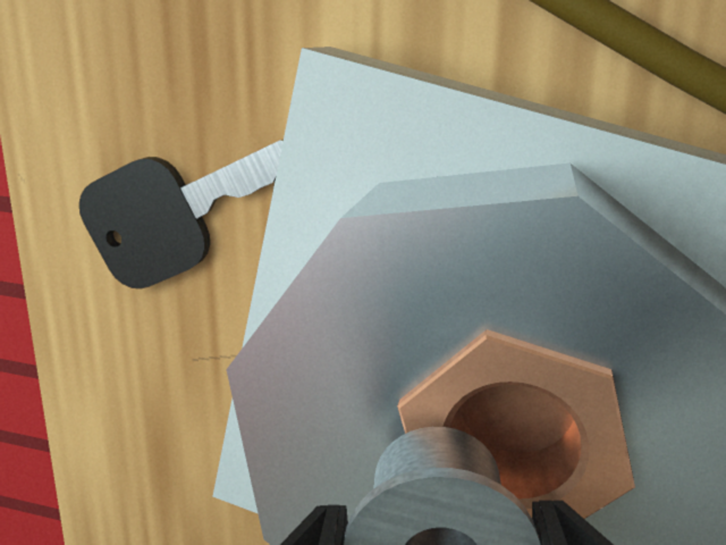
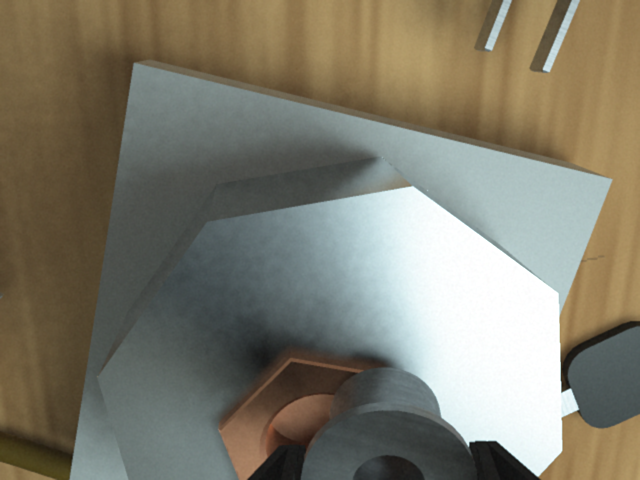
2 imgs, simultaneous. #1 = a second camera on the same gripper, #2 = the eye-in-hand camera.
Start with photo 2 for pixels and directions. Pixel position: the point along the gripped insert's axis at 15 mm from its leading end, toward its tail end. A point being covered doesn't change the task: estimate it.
[388, 475]
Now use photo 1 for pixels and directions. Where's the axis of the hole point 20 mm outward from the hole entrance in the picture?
[507, 536]
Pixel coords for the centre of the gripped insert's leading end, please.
[436, 481]
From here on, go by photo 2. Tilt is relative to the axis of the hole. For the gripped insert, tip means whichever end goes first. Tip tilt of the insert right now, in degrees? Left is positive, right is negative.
-9°
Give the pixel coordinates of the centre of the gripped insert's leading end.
[384, 415]
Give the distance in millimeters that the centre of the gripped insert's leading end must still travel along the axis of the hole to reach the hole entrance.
2 mm
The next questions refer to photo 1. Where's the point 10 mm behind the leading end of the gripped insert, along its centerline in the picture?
[439, 524]
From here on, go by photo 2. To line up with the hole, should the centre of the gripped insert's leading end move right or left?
Left
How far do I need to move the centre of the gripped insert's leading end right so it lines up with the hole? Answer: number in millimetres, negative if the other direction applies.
-12
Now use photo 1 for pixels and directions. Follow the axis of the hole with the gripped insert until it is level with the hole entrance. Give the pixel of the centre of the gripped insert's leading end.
[438, 474]
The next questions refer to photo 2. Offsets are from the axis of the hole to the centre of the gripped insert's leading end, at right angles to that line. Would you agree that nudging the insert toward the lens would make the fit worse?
Yes
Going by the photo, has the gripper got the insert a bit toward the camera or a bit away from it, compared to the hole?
A bit toward the camera, 4 mm.
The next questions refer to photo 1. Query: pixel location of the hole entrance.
[513, 447]
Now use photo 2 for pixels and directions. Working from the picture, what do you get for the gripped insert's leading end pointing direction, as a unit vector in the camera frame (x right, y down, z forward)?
[0.07, -0.31, 0.95]
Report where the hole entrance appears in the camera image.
[320, 445]
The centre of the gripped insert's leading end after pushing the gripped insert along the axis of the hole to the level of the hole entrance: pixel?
[382, 410]
